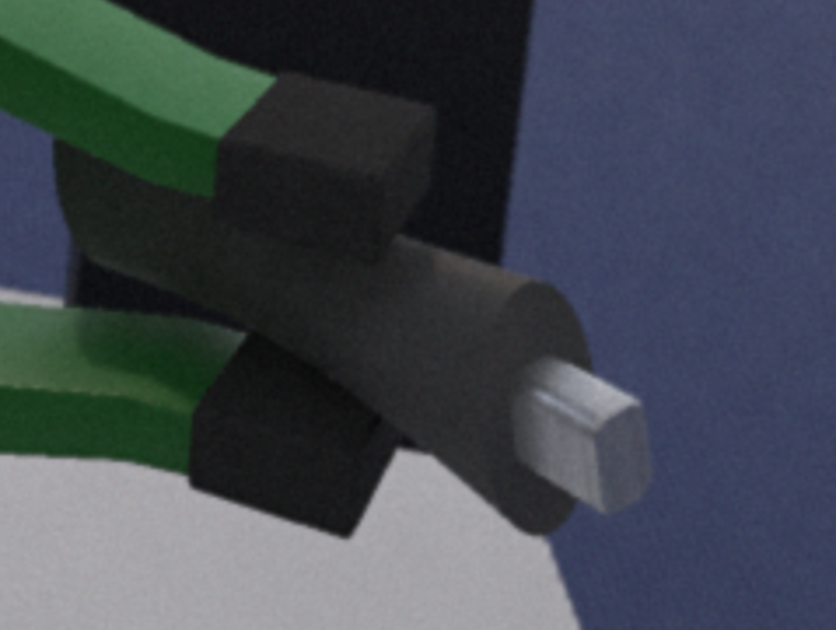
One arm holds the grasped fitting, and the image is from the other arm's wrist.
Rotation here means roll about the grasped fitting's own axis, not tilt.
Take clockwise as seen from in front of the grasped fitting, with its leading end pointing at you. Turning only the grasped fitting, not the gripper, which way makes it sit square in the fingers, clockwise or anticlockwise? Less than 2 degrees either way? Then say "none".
Clockwise
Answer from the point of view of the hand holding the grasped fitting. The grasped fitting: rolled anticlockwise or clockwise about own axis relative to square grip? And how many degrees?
Clockwise, 17 degrees
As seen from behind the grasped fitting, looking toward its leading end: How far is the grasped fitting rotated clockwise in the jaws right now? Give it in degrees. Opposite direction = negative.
+17
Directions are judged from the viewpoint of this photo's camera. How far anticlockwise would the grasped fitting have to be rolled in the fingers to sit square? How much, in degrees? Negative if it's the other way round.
-17
